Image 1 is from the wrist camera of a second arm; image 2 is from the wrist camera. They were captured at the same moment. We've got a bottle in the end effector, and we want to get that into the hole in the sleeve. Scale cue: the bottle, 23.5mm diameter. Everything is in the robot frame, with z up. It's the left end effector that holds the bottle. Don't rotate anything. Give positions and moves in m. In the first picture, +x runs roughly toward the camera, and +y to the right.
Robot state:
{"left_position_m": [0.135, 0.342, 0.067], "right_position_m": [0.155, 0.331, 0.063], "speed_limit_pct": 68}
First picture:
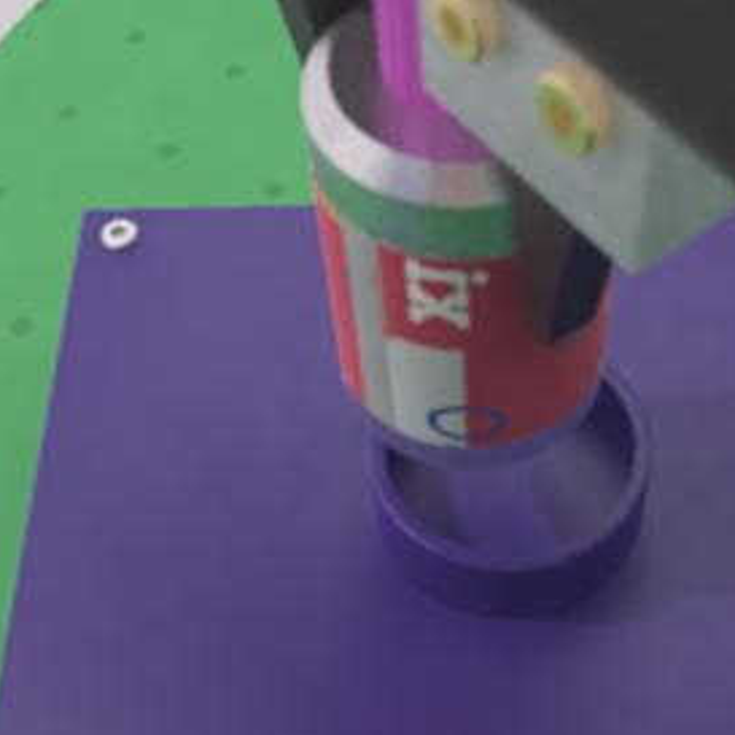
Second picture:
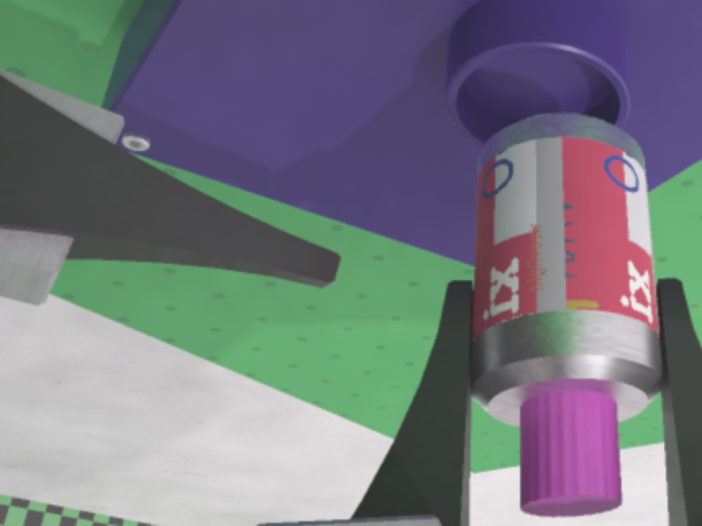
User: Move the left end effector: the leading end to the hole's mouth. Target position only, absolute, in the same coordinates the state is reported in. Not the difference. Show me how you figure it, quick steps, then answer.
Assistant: Now at [0.135, 0.342, 0.067]
Move by [0.001, 0.003, -0.010]
x: 0.135 + 0.001 = 0.136
y: 0.342 + 0.003 = 0.345
z: 0.067 - 0.010 = 0.057
Final answer: [0.136, 0.345, 0.057]
